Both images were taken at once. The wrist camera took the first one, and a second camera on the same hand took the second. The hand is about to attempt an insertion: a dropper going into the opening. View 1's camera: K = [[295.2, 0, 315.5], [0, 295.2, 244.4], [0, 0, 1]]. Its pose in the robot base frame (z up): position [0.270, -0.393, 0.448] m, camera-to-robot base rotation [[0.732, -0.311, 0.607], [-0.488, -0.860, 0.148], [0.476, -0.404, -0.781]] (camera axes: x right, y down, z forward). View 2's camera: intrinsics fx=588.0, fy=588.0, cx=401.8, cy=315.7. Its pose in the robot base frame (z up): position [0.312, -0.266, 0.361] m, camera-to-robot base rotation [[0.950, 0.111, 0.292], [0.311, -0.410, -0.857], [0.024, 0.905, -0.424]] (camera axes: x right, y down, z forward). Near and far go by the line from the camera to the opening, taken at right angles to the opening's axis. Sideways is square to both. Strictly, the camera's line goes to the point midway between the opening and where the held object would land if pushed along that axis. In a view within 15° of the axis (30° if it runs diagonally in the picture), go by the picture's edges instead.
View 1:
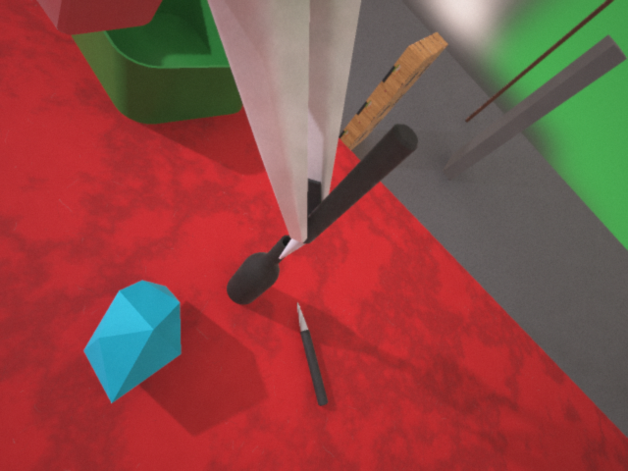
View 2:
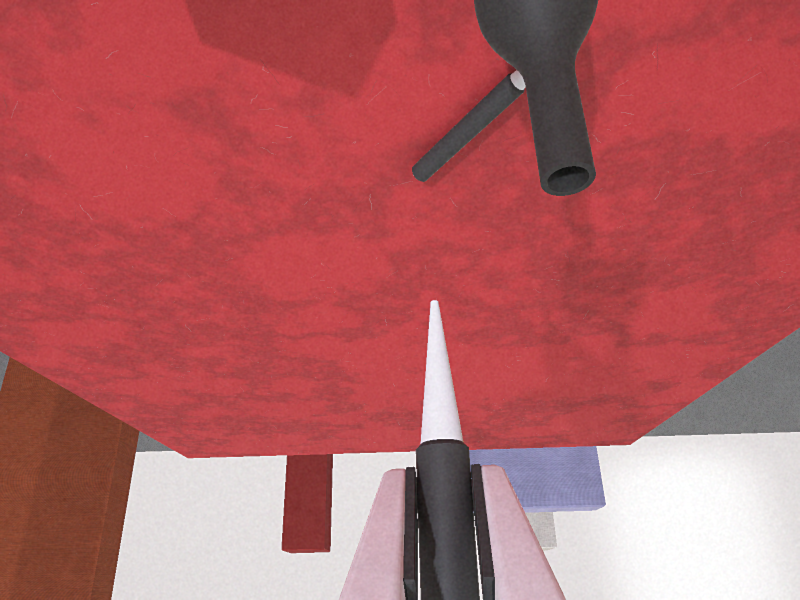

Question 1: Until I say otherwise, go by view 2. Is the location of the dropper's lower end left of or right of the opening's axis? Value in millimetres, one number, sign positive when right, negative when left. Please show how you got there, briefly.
Tip at x=434, y=302, opening at x=568, y=179
Gap along the axis ≈ 27.2 mm
Pushed straight in, it lands at x=428, y=193
Its miss has a component of 140.0 px left
Scale that way ≈ 4.61 px/mm
Offset = 140.0 / 4.61 = 30.4 mm
Final answer: -30.4
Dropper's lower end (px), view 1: x=280, y=257
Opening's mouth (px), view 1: x=288, y=242
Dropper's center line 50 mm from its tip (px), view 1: x=325, y=214
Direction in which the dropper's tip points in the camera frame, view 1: [-0.48, 0.40, 0.78]
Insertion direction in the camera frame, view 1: [-0.48, 0.40, 0.78]
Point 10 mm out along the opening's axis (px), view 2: x=574, y=217
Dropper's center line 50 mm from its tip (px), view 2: x=448, y=568
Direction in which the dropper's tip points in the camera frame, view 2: [-0.02, -0.91, 0.42]
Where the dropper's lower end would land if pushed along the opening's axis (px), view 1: x=264, y=273
